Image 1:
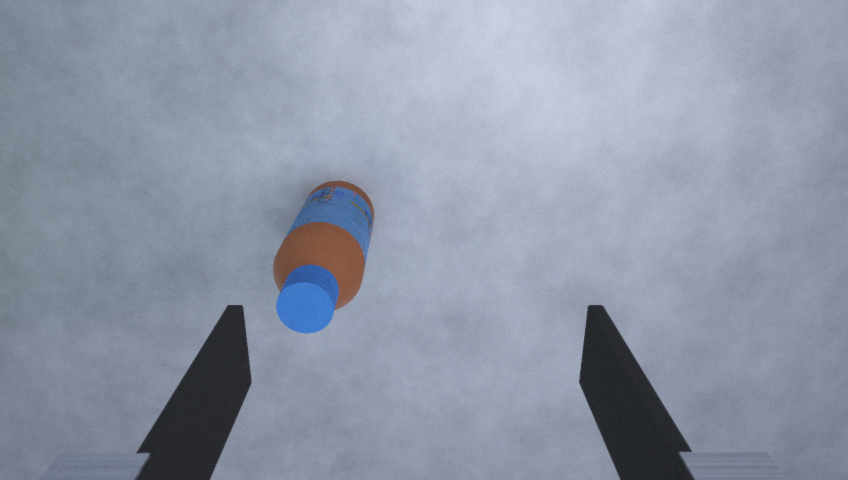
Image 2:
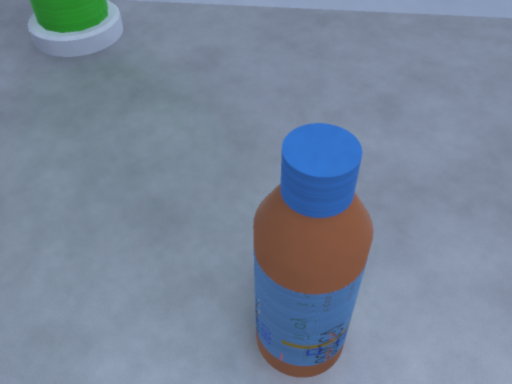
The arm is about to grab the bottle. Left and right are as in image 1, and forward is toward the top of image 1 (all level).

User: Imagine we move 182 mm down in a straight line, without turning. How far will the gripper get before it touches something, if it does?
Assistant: All the way
